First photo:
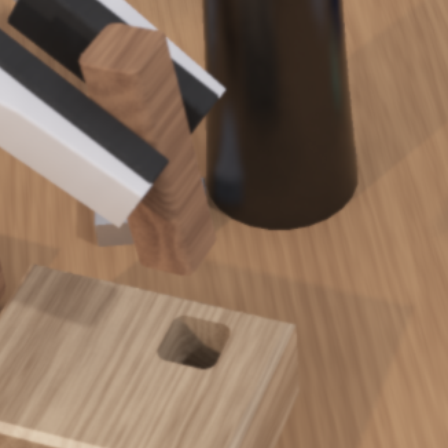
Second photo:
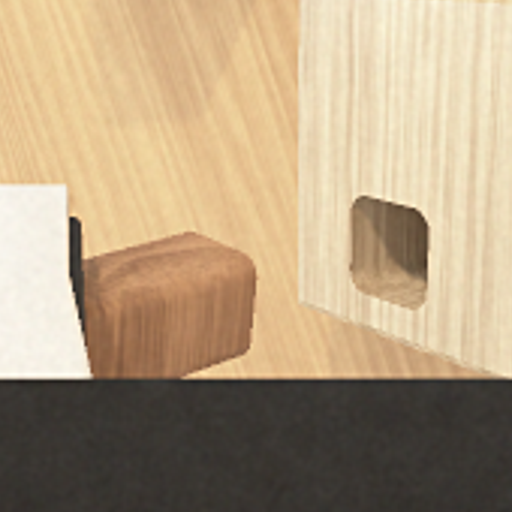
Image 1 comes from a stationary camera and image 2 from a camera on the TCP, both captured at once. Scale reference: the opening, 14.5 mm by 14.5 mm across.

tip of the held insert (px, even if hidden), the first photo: [178, 251]
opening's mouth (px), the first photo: [194, 342]
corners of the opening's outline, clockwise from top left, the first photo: [176, 313], [234, 326], [212, 371], [152, 357]
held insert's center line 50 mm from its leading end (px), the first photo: [127, 64]
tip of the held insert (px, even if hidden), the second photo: [216, 292]
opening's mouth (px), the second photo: [387, 252]
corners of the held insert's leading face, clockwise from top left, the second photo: [184, 229], [258, 260], [249, 356], [178, 320]
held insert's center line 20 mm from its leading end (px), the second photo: [93, 330]
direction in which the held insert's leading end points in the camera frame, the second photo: [0.79, -0.22, 0.57]
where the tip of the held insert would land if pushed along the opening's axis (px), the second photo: [390, 244]
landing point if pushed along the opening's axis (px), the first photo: [190, 345]
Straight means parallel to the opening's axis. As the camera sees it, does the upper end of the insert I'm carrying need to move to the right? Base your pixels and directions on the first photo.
Yes
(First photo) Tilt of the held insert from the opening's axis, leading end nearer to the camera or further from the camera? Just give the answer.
nearer
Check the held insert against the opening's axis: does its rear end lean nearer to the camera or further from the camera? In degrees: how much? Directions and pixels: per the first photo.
further, 2°
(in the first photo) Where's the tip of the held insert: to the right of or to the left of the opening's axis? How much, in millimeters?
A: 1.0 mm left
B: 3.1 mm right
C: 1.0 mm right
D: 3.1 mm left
A
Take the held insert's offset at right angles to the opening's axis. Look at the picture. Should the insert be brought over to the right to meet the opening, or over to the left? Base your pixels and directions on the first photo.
right
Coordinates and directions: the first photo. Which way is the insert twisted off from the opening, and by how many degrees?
Clockwise, 6°
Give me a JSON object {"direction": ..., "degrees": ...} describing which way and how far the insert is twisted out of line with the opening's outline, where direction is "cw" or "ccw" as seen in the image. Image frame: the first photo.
{"direction": "cw", "degrees": 6}
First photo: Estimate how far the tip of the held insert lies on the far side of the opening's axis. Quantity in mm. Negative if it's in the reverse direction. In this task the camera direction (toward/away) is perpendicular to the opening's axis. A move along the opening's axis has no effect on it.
-0.8
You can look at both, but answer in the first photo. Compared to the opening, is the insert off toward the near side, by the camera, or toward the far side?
Toward the near side, 0.8 mm.
